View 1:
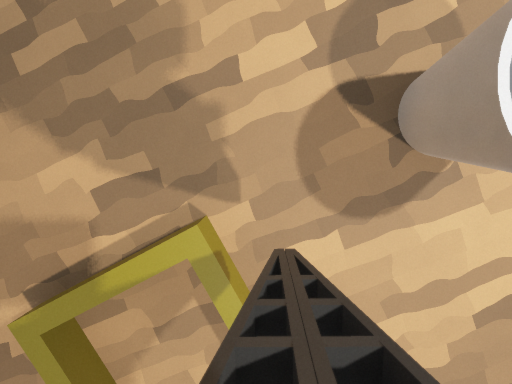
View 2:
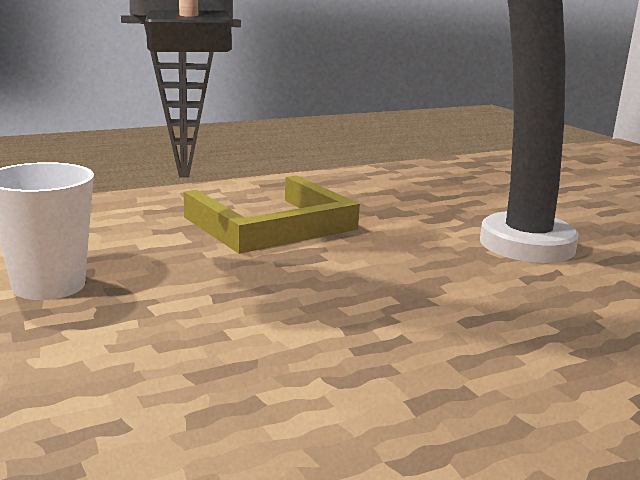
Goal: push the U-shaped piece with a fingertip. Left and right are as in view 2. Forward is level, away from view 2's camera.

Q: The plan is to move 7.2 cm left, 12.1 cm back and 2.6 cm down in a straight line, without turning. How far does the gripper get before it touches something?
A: About 8.8 cm
